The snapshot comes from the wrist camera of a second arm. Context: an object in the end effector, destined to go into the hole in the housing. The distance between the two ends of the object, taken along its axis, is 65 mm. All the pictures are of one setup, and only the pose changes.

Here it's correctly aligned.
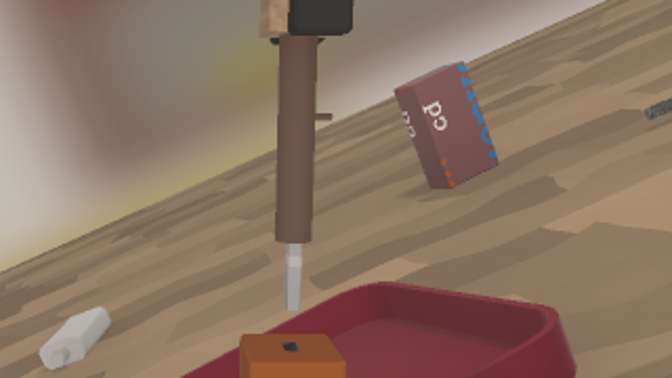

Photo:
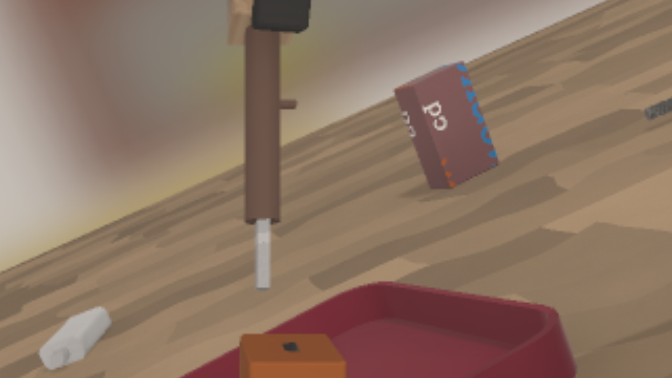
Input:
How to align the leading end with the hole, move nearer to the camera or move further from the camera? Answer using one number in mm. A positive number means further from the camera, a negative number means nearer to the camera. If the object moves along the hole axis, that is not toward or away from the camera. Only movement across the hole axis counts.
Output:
0.6
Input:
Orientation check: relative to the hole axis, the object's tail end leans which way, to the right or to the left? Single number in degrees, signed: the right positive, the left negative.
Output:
-1.1
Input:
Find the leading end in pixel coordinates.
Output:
(262, 289)
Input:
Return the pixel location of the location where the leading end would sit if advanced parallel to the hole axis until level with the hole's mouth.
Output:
(260, 347)
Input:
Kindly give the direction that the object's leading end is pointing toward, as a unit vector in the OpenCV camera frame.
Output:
[-0.01, 1.00, -0.04]

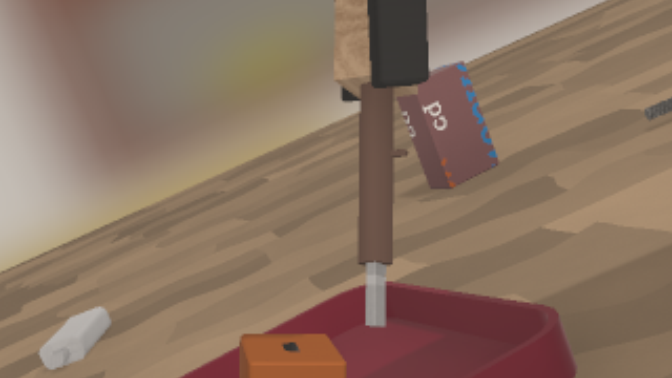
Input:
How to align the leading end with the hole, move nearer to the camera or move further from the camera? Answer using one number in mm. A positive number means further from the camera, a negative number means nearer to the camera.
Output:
-13.8
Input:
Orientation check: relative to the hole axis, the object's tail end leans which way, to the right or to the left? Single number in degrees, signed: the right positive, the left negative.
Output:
-1.4
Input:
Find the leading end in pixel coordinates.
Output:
(374, 326)
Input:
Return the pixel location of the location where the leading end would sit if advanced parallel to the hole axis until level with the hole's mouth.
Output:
(374, 330)
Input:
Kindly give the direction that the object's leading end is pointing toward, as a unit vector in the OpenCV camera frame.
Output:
[-0.02, 1.00, -0.04]

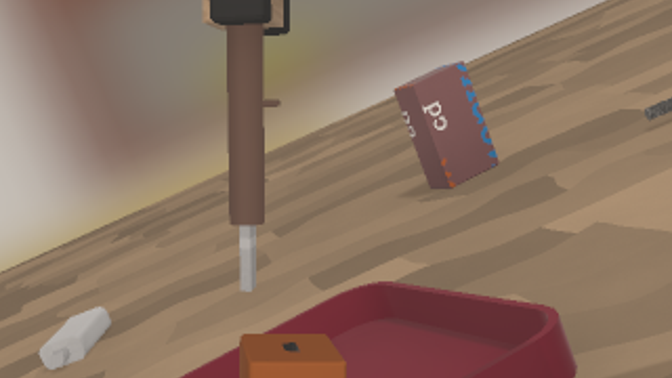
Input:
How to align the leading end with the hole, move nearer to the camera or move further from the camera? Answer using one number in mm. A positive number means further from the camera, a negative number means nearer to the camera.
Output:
-5.0
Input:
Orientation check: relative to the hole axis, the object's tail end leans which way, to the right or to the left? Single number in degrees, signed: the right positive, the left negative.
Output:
-1.6
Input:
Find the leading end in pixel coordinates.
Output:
(248, 288)
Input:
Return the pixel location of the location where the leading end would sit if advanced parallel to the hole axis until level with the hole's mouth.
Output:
(247, 338)
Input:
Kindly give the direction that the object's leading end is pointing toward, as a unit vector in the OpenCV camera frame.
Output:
[0.03, 0.98, 0.21]

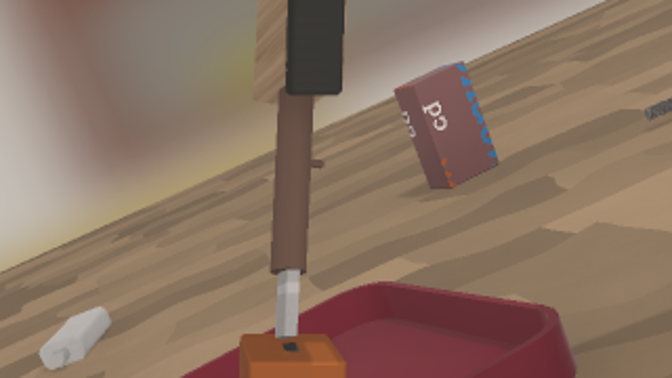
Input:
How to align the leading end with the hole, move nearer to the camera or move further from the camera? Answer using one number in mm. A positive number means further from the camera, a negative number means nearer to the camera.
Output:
-1.9
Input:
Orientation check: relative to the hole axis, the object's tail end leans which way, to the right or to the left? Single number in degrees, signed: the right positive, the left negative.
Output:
1.2
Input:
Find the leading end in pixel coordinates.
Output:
(284, 337)
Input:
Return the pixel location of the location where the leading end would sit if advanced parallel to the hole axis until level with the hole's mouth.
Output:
(284, 344)
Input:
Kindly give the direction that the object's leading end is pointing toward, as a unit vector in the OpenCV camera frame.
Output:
[-0.06, 0.99, -0.12]

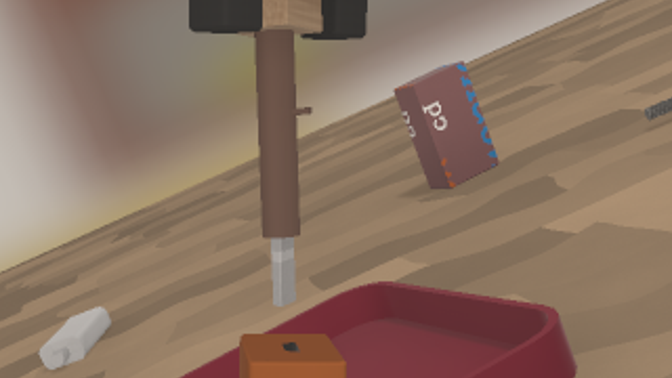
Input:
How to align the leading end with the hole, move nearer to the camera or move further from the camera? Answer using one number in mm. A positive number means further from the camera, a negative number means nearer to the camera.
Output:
0.3
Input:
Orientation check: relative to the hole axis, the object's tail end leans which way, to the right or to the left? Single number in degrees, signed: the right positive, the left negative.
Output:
-3.3
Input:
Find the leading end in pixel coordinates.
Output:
(283, 303)
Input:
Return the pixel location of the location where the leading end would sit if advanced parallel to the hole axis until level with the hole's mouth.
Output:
(282, 347)
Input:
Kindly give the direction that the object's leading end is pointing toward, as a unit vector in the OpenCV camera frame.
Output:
[0.06, 0.98, 0.18]

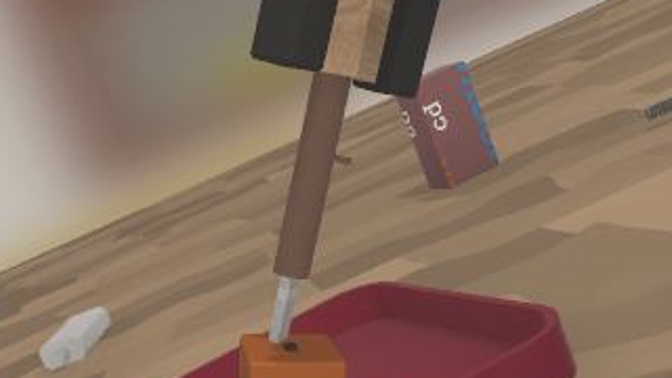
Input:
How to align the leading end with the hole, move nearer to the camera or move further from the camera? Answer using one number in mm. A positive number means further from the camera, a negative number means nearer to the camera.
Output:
0.3
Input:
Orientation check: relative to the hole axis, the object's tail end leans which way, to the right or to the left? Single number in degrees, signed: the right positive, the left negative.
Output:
10.3
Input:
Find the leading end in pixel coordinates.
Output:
(277, 338)
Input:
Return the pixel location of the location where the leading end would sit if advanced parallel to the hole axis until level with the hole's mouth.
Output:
(276, 347)
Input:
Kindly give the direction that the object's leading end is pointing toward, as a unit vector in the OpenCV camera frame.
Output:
[-0.17, 0.95, 0.25]

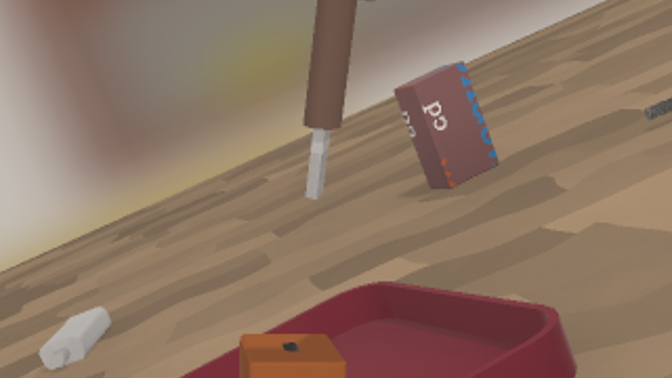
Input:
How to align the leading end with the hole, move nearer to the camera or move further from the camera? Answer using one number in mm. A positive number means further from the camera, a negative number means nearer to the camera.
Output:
-1.0
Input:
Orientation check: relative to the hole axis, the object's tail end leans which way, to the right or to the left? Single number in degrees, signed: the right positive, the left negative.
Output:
4.9
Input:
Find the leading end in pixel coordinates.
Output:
(313, 194)
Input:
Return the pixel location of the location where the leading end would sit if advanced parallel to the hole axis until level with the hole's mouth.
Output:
(309, 346)
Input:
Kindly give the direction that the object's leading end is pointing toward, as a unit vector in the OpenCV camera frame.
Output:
[-0.07, 0.93, 0.37]
